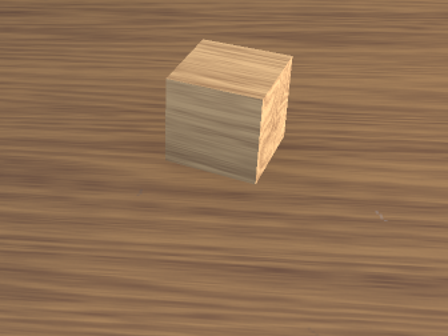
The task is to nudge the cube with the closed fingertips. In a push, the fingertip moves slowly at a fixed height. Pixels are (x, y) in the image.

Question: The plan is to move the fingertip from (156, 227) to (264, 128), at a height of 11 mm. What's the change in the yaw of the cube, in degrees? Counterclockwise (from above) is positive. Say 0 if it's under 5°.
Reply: 36
